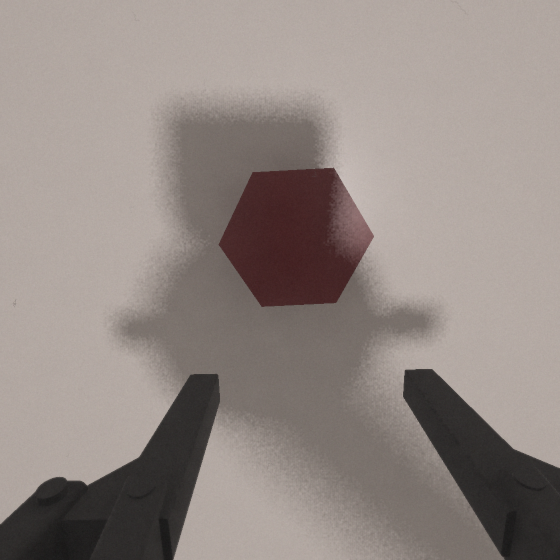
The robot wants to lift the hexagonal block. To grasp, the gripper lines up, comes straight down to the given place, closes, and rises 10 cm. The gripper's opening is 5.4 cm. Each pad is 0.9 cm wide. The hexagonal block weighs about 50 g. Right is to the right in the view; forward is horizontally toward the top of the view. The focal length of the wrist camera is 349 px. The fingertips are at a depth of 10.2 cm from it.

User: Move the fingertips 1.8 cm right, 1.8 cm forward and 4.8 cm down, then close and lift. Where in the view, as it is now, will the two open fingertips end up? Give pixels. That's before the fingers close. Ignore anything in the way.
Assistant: (279, 286) and (409, 283)

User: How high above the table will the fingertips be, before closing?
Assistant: 0.8 cm

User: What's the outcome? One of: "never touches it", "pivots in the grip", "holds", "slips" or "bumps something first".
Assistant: bumps something first
